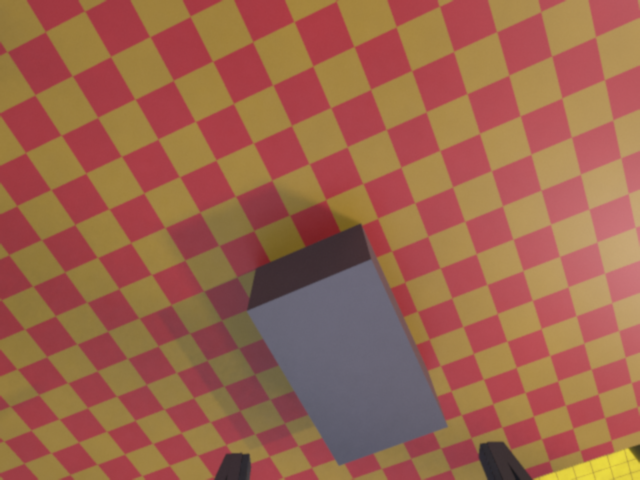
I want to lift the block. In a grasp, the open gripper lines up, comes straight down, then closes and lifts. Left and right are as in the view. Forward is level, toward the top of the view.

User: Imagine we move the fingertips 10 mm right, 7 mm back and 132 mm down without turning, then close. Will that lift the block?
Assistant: No.

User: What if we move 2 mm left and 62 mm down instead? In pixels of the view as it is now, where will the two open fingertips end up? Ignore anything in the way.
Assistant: [264, 323] and [419, 316]

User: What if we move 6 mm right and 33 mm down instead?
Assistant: [280, 374] and [463, 366]
